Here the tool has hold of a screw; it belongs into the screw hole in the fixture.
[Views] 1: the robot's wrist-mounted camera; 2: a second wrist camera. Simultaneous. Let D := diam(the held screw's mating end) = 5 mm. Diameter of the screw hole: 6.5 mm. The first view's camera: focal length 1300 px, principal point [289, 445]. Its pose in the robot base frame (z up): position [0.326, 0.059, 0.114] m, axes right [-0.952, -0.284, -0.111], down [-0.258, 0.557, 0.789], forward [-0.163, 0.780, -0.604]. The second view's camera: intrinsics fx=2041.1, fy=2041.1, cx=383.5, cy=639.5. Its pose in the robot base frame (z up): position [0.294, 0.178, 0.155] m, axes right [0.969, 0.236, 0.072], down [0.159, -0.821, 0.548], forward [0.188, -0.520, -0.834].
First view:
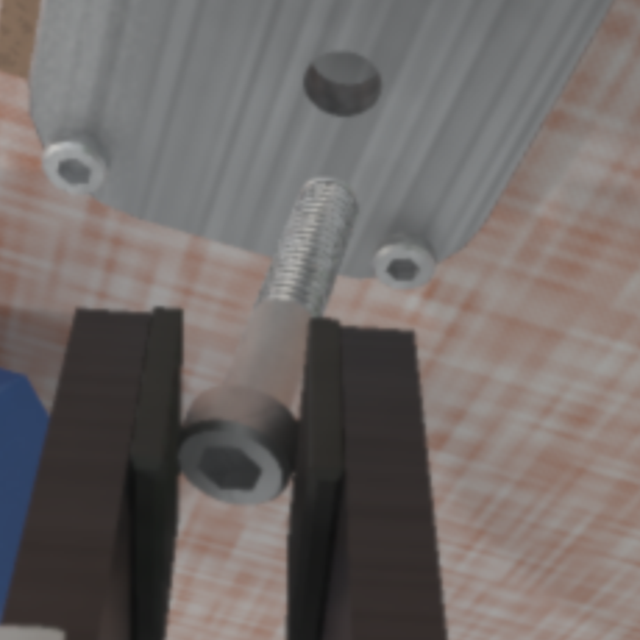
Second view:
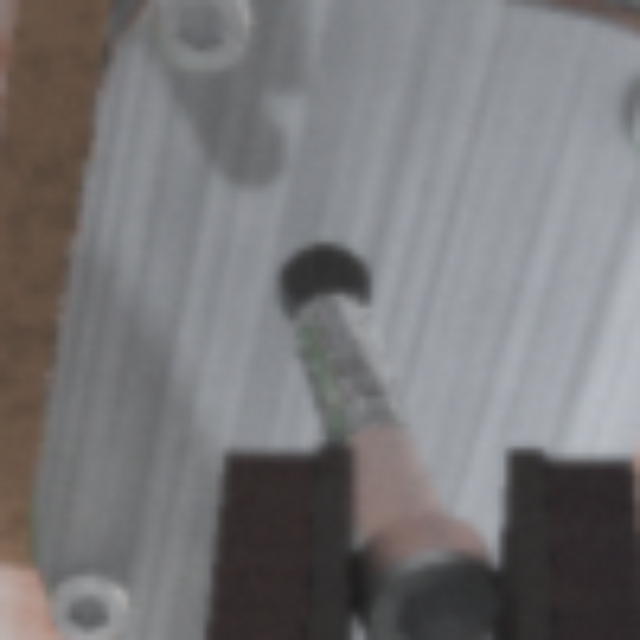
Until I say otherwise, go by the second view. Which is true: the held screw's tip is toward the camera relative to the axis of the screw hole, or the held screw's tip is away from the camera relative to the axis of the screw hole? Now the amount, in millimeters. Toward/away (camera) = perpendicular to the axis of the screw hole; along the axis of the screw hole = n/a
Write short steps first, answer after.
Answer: The second view: leading end at [330, 326], screw hole at [324, 288]
The first view: leading end at [329, 201], screw hole at [342, 84]
Let g be the gap along the axis, d the offset away from the second view's camera, and s the offset to the right in the second view
s ≈ 0.0 mm
In the second view it looks 2.4 mm out along the axis: 0.4 g + 0.92 d = 2.4
In the first view it looks 8.9 mm out along the axis: 0.6 g - 0.79 d + 0.1 s = 8.9
Solving: g = 11.6 mm, d = -2.4 mm
So: 2.4 mm toward

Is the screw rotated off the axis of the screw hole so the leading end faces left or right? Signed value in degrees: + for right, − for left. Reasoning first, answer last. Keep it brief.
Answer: Leading end at [330, 326]
20 mm back along its center line: [396, 510]
If it were straight, that would be at [348, 481]
The difference has a component of 45.0 px right
At about 18.31 px/mm, that's 45.0 / 18.31 = 2.5 mm
Its rear end leans asin(2.5 / 20) = 7° that way, so its leading end points left
So: -7

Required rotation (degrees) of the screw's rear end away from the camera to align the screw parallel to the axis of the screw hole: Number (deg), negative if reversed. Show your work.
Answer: If it were straight, the screw would be seen about 25° from end-on
It's seen about 32° from end-on
Its rear end leans 32 - 25 = 7° away from the camera, so its leading end points toward the camera
So: -7
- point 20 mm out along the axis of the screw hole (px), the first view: [319, 254]
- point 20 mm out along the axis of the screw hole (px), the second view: [340, 424]
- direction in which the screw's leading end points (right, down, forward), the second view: [-0.20, -0.62, 0.76]
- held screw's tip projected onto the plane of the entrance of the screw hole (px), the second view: [321, 254]
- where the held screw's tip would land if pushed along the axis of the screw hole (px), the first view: [342, 109]

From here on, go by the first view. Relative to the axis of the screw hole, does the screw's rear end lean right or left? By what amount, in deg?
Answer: 8° left

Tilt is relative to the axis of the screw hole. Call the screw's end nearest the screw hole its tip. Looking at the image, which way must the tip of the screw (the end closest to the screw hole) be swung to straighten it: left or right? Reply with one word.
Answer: left
